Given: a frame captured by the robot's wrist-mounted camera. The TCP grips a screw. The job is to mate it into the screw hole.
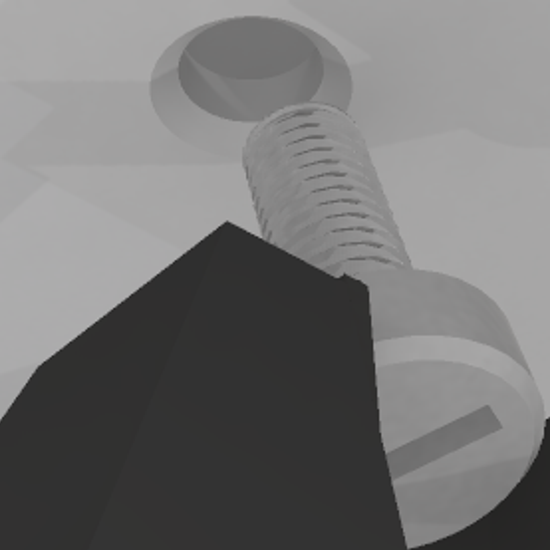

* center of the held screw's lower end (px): (302, 149)
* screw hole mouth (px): (251, 91)
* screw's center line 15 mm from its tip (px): (351, 305)
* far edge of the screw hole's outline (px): (253, 141)
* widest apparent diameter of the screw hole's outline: 147 px
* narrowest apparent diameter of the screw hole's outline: 103 px
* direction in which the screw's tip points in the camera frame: [-0.16, -0.58, 0.80]
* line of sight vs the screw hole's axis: 45 degrees
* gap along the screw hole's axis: 2.9 mm
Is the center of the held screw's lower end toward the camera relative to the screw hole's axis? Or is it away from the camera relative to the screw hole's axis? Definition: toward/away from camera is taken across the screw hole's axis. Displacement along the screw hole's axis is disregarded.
away
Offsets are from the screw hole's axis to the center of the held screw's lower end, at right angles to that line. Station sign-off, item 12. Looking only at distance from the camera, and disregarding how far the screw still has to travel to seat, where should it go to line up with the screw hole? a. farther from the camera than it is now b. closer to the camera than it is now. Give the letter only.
b
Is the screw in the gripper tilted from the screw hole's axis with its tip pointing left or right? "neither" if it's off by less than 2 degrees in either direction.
left
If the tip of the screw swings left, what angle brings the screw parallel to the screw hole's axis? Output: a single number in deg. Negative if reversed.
-9
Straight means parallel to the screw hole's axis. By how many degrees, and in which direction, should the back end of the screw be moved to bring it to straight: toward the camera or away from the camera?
12°, away from the camera
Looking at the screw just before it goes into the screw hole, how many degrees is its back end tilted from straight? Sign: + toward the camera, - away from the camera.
+12°
